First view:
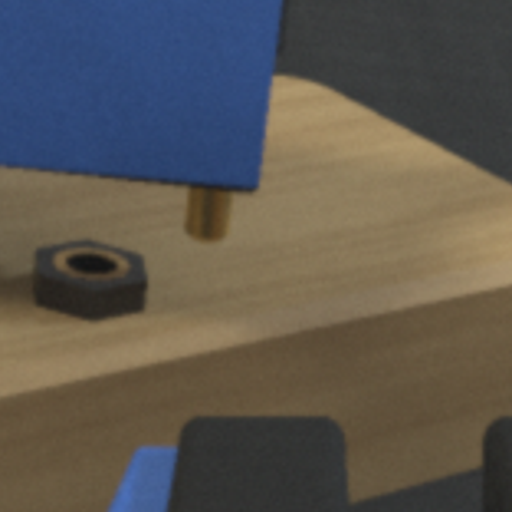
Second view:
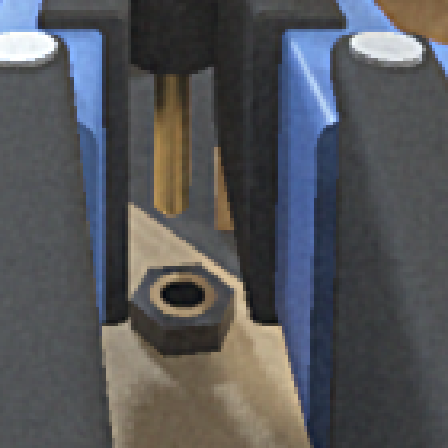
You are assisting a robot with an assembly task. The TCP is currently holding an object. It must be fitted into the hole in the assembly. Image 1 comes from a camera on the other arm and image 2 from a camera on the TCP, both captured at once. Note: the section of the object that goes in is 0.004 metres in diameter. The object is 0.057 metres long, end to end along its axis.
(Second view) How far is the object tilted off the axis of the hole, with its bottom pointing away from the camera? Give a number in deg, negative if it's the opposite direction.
0

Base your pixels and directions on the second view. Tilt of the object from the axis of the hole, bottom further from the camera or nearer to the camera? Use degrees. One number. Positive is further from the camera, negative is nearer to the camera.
0

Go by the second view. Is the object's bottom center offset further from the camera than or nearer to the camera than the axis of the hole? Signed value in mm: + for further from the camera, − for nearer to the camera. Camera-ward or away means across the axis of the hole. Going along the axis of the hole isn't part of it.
10

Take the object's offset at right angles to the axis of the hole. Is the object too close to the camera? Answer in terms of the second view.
No.

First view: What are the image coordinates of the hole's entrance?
[91, 264]

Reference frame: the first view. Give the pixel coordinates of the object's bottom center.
[205, 236]

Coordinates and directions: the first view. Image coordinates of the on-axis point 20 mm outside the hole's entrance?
[115, 47]

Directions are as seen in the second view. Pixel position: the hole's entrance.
[182, 294]

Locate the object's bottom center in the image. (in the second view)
[171, 208]

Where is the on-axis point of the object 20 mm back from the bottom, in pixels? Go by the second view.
[172, 38]

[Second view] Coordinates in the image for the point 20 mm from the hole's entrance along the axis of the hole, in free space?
[183, 110]

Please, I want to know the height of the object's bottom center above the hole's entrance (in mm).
3 mm

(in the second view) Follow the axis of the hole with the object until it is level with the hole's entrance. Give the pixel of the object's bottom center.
[171, 237]

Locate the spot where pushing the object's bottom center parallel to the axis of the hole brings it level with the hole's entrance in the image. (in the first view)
[201, 273]

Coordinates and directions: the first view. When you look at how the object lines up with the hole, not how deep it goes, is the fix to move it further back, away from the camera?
No

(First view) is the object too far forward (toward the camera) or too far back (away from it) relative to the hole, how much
too far back, 1 mm
